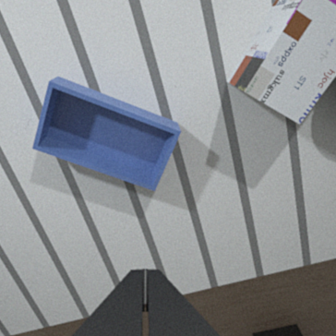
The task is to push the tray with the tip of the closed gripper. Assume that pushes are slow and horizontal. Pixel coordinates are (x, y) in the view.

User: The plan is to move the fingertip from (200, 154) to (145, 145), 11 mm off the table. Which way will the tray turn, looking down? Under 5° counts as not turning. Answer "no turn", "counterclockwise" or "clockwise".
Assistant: no turn
